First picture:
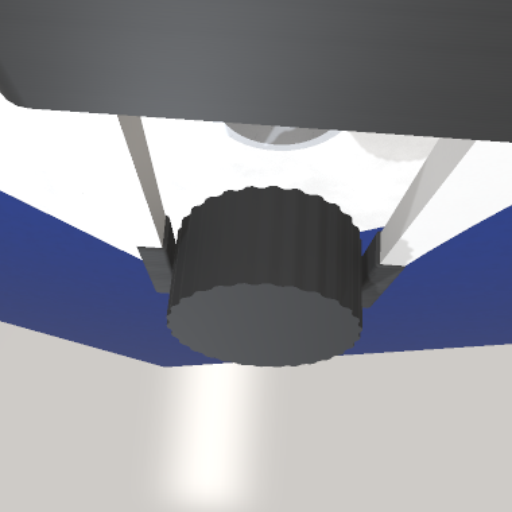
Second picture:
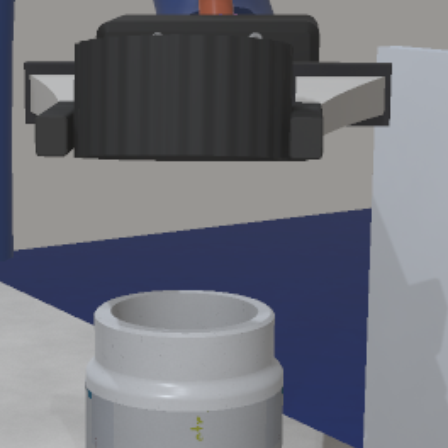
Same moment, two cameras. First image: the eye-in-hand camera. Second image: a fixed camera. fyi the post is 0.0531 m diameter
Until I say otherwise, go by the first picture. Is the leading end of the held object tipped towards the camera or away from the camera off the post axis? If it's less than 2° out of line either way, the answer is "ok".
Away

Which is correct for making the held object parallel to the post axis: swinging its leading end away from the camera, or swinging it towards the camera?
Towards

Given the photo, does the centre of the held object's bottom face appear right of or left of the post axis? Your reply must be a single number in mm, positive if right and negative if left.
-0.6

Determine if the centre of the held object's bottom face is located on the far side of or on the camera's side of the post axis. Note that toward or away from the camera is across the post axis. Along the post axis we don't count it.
Far side

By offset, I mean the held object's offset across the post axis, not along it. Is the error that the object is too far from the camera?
Yes
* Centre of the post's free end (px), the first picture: (279,104)
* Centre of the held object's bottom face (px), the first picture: (268,248)
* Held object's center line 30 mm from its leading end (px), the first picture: (262,329)
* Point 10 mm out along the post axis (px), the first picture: (277,132)
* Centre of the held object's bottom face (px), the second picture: (181,158)
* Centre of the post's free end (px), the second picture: (184,310)
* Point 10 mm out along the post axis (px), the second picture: (184,277)
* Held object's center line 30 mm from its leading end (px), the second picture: (183,50)
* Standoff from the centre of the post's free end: 46.4 mm
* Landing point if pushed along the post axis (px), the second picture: (181,318)
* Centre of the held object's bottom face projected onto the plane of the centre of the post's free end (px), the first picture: (276,123)

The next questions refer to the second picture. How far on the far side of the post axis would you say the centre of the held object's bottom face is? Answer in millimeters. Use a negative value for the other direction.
-9.4
